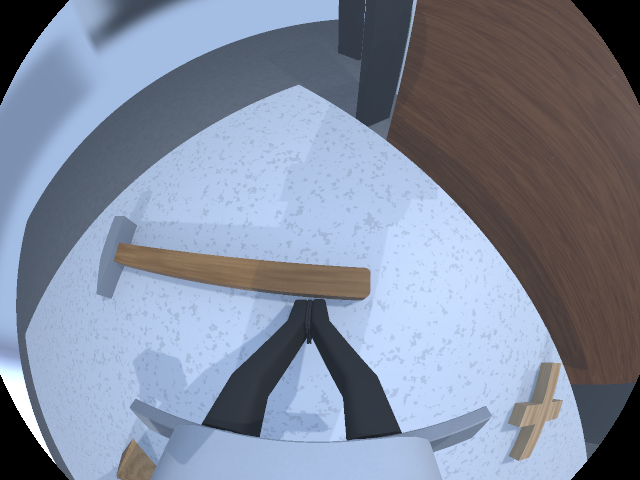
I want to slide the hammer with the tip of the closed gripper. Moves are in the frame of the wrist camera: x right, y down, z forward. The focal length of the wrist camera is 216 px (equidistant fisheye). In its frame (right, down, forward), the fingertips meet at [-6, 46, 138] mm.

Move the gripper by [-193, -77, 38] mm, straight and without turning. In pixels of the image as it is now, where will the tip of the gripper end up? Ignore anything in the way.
[137, 212]

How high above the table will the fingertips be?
8 mm

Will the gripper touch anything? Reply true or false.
true
